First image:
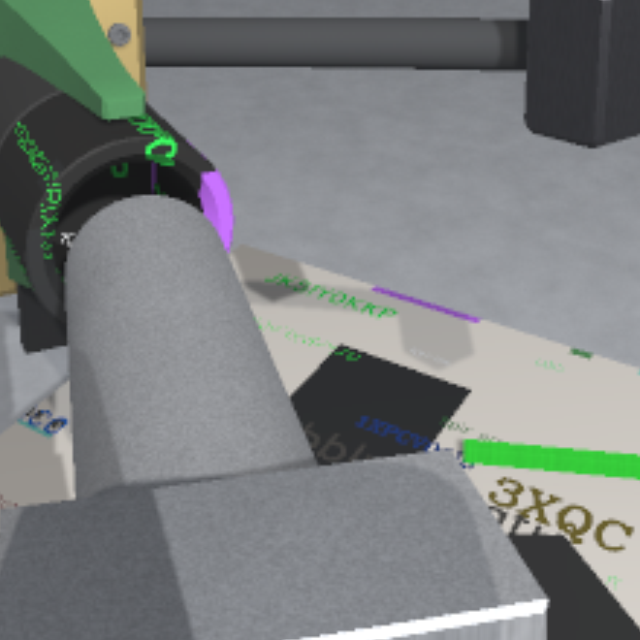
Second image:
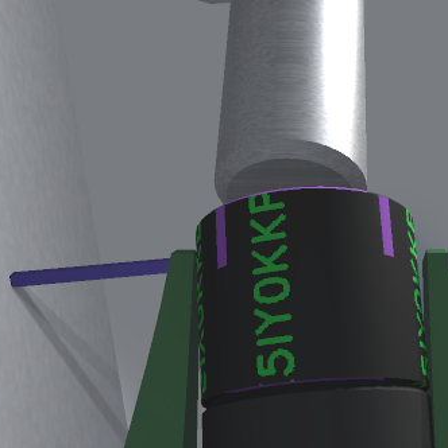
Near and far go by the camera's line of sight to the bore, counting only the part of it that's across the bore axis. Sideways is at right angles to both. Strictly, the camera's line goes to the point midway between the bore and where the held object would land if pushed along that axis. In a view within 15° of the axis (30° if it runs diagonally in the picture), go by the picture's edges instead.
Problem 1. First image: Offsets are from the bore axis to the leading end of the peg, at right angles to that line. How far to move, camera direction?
1.7 mm toward the camera.
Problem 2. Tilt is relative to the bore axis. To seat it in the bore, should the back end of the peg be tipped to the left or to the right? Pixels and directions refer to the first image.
right
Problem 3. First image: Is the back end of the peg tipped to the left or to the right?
left
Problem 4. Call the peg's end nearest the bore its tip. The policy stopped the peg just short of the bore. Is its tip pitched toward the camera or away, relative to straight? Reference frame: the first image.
Its tip is pitched away from the camera.
